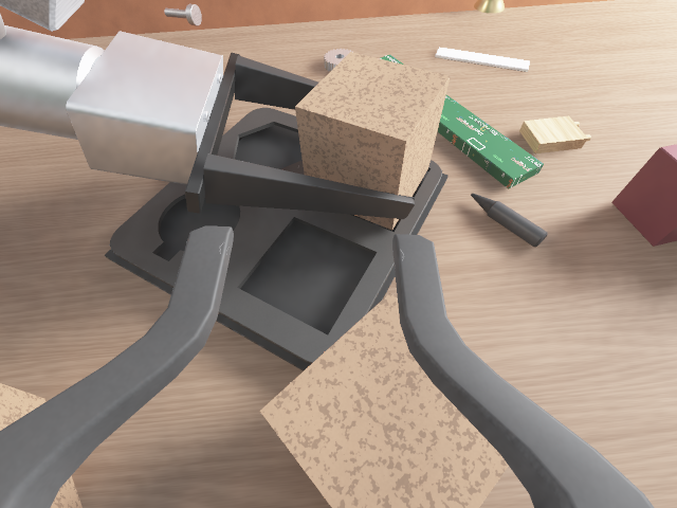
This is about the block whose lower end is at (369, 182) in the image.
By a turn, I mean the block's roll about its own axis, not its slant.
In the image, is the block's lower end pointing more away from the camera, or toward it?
away
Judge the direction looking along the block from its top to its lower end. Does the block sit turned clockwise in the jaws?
yes
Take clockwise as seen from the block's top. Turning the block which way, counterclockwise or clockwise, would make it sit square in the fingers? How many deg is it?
counterclockwise, 29°
